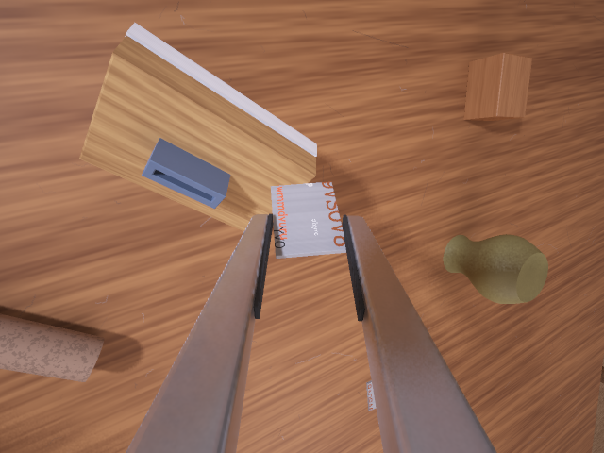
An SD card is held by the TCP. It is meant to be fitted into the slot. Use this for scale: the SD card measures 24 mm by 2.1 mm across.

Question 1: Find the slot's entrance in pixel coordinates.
[184, 187]
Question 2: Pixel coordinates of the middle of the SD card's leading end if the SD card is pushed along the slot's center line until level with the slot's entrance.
[301, 182]
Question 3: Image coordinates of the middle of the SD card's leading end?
[301, 185]
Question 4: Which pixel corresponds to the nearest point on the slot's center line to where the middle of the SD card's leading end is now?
[183, 189]
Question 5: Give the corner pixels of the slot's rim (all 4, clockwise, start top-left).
[155, 170], [214, 198], [211, 202], [152, 175]
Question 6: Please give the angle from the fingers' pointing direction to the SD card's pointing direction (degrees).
19°
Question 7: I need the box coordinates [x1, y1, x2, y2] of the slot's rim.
[152, 170, 214, 202]
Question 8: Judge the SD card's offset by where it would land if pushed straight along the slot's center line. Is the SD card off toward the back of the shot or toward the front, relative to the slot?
Toward the front
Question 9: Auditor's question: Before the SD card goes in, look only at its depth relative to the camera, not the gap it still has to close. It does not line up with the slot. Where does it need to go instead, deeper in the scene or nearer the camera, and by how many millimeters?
Deeper in the scene, 15.2 mm
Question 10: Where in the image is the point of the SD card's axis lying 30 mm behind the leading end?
[310, 249]
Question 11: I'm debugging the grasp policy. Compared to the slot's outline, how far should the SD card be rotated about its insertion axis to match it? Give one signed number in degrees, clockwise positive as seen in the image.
38°
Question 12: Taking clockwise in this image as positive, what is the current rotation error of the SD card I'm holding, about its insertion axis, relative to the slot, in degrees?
-38°
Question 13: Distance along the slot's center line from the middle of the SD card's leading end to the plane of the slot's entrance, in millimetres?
1.6 mm
